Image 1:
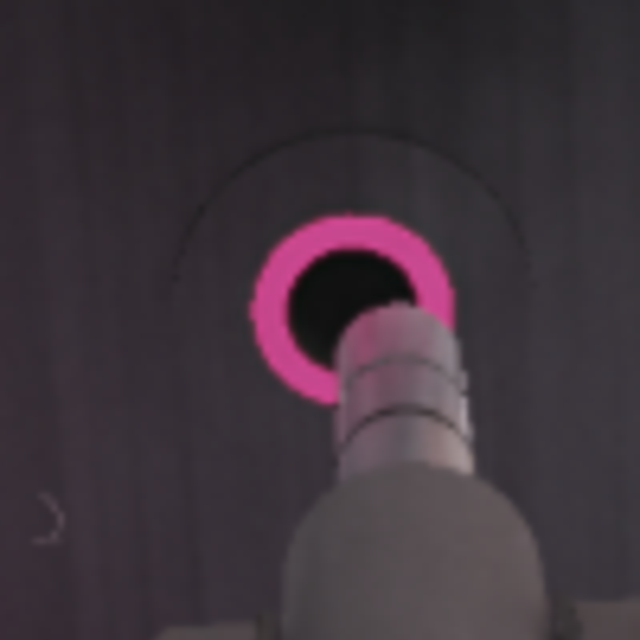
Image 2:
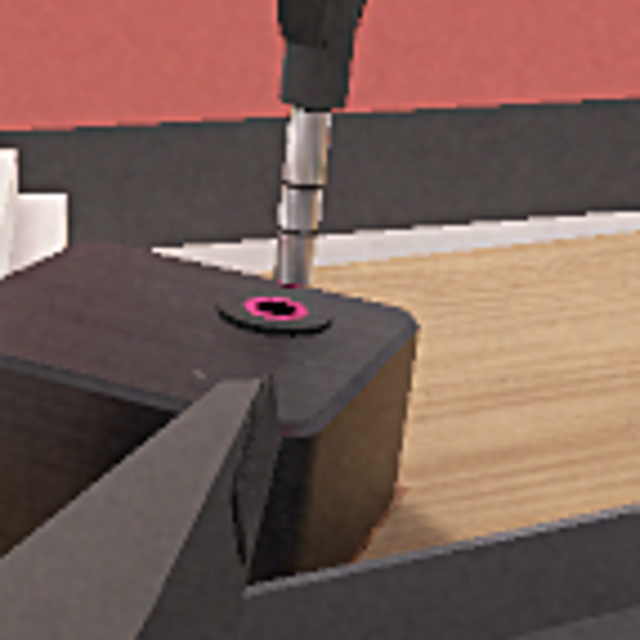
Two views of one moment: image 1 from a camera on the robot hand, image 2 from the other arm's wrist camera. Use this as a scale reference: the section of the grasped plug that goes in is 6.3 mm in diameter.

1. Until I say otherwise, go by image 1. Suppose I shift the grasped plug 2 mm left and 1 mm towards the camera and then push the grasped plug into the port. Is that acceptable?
Yes. It's already straight, so go ahead.
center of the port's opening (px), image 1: (352, 311)
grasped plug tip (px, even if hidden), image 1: (397, 358)
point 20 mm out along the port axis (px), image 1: (355, 441)
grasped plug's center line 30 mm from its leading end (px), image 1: (412, 581)
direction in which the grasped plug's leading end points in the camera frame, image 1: [0.04, -0.36, 0.93]
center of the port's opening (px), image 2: (276, 308)
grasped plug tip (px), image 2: (291, 284)
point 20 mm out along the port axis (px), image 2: (289, 189)
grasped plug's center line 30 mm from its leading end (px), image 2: (312, 102)
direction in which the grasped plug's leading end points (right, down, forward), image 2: [-0.13, 0.94, 0.32]
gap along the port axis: 4 mm
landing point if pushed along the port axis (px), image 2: (288, 306)
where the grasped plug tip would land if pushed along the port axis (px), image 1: (396, 335)
